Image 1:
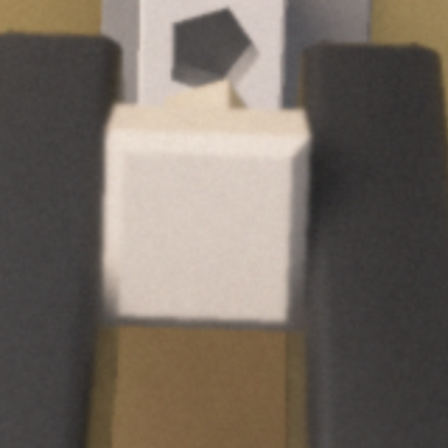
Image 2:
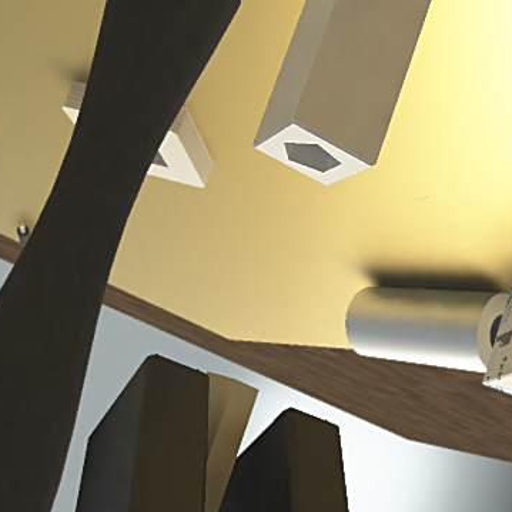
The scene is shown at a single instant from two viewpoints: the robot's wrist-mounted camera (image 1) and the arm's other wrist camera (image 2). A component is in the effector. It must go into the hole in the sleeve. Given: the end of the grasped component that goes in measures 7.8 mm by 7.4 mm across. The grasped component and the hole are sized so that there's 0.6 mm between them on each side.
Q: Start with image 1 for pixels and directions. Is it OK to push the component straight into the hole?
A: Yes. It's lined up and straight, so push it straight in.
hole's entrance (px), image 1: [211, 52]
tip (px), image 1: [209, 130]
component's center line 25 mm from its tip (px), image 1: [205, 222]
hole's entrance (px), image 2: [310, 156]
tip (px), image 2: [232, 381]
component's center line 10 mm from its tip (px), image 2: [209, 448]
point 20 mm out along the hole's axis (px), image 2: [267, 280]
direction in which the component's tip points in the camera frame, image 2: [0.33, -0.93, 0.14]
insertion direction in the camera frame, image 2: [0.34, -0.93, 0.14]
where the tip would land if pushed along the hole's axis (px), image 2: [311, 157]
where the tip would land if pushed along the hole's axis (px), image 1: [209, 50]
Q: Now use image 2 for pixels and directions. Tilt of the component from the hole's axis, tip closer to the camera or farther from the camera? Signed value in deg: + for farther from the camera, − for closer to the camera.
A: 0
